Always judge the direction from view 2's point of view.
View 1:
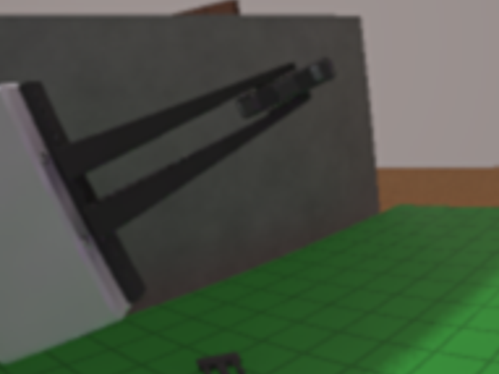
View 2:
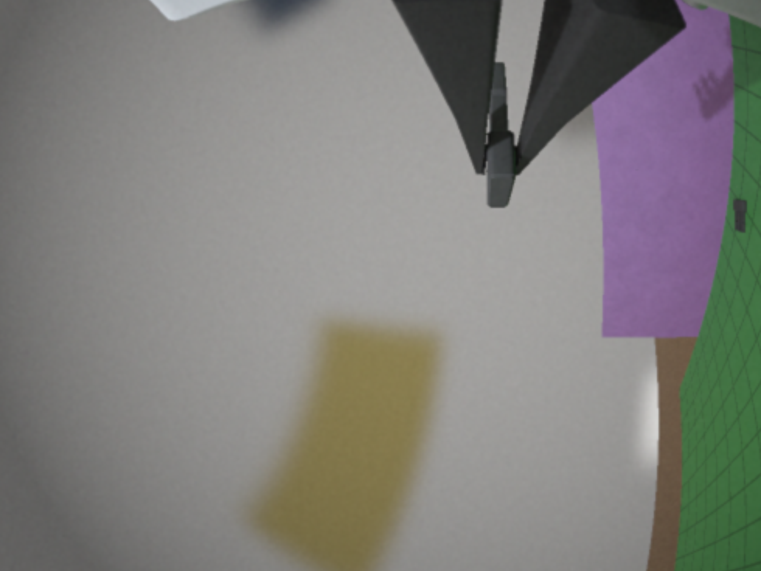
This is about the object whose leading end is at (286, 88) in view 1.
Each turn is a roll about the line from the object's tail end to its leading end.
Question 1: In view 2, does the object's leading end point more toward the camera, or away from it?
away
